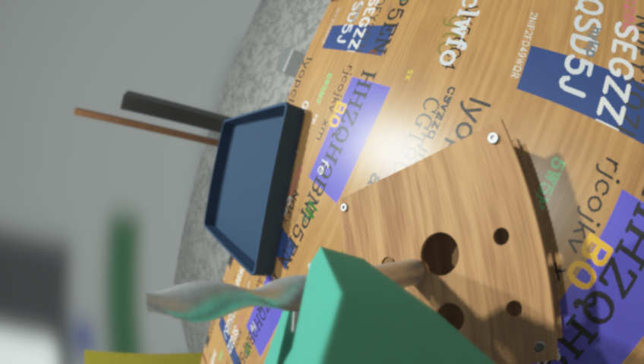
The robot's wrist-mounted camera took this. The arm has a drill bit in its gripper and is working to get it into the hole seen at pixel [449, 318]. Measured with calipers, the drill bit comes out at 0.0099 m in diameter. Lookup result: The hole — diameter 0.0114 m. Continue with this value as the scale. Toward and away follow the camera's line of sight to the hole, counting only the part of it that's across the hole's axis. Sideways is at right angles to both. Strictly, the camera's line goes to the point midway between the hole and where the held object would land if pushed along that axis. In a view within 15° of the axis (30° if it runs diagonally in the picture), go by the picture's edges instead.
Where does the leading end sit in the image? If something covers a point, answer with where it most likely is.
[415, 271]

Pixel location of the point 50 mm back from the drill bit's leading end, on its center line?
[296, 293]

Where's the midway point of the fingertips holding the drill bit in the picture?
[321, 279]

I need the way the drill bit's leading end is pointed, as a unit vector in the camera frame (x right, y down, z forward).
[0.83, 0.08, 0.55]

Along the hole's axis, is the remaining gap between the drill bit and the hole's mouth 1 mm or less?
yes

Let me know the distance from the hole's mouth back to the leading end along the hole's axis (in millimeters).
0.6 mm

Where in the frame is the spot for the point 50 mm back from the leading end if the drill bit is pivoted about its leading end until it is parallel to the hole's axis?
[306, 282]

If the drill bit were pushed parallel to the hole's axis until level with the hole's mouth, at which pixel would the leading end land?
[416, 271]

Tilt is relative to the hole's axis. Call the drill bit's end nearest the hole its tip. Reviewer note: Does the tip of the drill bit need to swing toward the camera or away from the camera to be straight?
The tip needs to swing 6.2° away from the camera.

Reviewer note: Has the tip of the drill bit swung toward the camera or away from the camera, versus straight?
The tip has swung 6.2° toward the camera.

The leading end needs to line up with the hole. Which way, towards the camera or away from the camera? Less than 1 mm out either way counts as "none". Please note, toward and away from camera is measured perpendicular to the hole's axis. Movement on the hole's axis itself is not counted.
towards

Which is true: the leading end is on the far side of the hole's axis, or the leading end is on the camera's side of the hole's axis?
far side

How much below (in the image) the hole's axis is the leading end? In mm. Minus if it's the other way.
-20.9

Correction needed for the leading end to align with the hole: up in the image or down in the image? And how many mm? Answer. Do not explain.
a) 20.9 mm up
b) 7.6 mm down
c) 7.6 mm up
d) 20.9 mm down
d
